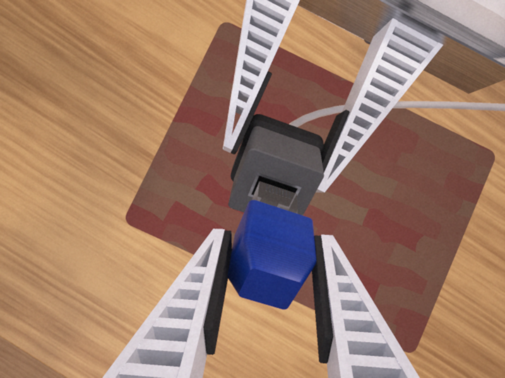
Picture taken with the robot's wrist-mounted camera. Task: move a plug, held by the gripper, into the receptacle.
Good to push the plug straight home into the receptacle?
Yes. It's lined up and straight, so push it straight in.
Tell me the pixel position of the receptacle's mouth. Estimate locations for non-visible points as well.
[274, 191]
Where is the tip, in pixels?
[274, 195]
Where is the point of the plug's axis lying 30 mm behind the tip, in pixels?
[270, 270]
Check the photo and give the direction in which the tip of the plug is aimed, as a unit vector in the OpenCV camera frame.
[0.08, -0.55, 0.83]
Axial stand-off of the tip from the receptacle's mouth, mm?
2.6 mm
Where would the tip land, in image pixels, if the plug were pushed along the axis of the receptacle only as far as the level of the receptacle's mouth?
[274, 190]
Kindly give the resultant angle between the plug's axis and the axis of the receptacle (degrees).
0.2°
